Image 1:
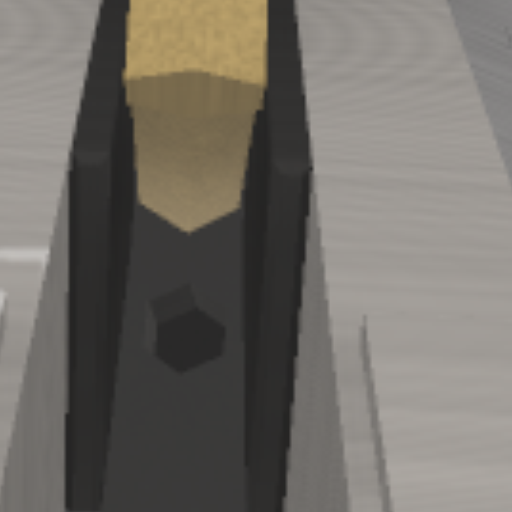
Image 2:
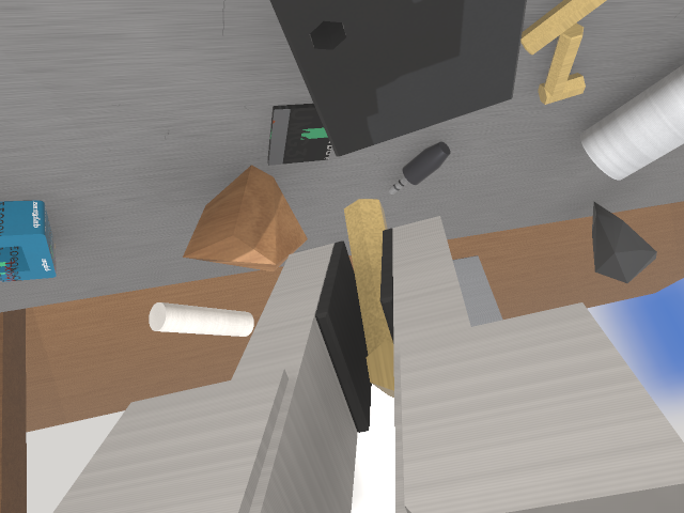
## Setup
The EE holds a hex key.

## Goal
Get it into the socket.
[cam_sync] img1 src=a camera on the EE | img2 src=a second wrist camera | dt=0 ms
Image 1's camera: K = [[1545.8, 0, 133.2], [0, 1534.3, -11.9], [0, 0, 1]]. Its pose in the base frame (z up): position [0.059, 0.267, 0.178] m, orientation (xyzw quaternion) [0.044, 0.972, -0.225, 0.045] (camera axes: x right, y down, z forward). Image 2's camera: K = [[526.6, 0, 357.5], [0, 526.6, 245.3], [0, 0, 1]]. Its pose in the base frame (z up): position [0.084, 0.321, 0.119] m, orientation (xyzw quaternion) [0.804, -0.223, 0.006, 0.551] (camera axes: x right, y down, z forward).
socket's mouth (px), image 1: [185, 327]
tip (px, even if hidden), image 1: [190, 178]
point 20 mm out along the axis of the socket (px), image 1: [167, 273]
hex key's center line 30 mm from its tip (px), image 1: [196, 36]
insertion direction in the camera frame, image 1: [0.11, 0.43, 0.89]
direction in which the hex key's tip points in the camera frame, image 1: [0.02, 0.37, 0.93]
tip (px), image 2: [363, 207]
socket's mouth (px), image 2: [328, 35]
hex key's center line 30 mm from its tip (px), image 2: [391, 356]
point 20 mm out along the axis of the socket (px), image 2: [350, 104]
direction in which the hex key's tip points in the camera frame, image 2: [-0.15, -0.89, 0.44]
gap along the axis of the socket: 44 mm
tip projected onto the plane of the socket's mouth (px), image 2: [313, 44]
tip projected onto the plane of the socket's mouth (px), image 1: [223, 322]
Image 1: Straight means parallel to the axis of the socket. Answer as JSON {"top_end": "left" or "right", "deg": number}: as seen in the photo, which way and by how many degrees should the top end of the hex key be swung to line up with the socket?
{"top_end": "left", "deg": 5}
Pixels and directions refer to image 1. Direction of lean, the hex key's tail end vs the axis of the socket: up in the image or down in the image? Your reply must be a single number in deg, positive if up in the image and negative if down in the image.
-4
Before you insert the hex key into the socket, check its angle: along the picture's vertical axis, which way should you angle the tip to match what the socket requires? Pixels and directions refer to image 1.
Down
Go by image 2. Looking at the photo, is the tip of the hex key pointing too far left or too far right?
It's pointing too far right.
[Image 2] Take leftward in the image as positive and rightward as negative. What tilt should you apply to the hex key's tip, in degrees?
5°
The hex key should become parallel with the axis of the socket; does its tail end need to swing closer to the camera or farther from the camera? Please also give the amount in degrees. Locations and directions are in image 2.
farther, 3°
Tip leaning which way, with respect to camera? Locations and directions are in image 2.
Away from the camera.
